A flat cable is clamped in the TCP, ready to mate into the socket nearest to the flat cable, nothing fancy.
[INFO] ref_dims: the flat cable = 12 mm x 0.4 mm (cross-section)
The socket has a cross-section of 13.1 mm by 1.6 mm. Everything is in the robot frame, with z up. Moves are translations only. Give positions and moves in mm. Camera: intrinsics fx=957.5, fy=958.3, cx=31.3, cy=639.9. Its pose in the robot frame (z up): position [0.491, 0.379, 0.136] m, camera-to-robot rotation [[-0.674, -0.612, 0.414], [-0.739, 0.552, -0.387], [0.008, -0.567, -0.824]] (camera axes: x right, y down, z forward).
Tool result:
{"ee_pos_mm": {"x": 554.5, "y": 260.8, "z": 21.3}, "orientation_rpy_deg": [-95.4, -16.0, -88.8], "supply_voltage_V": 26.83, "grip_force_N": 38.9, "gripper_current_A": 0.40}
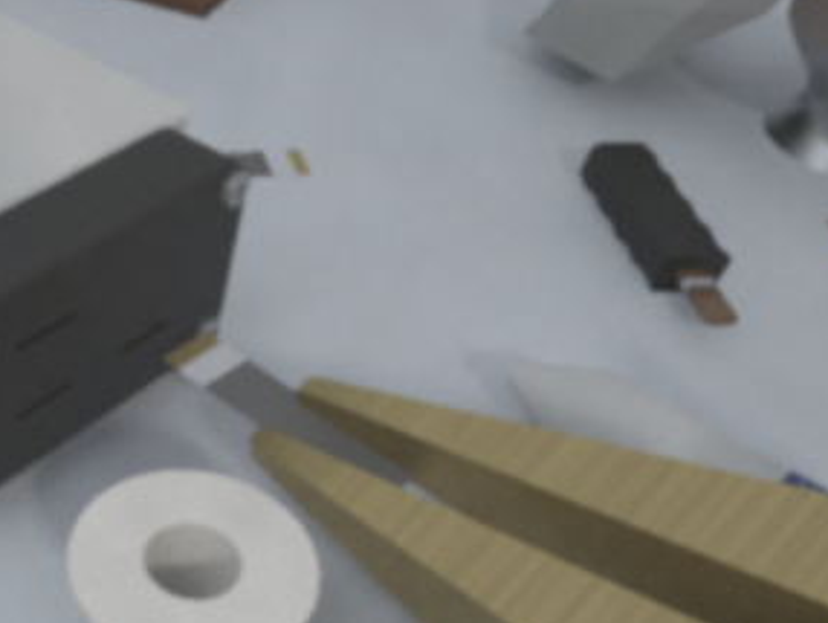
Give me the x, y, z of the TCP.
{"x": 554.5, "y": 260.8, "z": 21.3}
